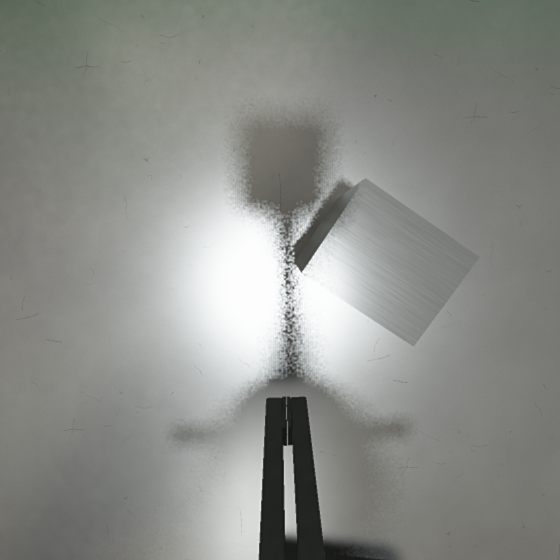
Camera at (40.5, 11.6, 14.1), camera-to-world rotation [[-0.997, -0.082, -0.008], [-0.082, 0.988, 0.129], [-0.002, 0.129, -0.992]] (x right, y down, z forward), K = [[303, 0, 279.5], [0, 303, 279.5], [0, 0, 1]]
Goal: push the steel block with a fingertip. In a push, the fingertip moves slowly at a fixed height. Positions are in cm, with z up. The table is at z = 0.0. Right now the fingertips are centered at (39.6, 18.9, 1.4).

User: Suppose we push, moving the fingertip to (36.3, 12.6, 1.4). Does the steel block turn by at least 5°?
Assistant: Yes

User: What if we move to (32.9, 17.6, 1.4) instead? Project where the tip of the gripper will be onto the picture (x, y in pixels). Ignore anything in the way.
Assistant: (438, 390)

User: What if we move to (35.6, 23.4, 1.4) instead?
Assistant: (364, 502)

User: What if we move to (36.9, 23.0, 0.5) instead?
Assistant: (333, 477)

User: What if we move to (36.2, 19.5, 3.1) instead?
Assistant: (373, 450)
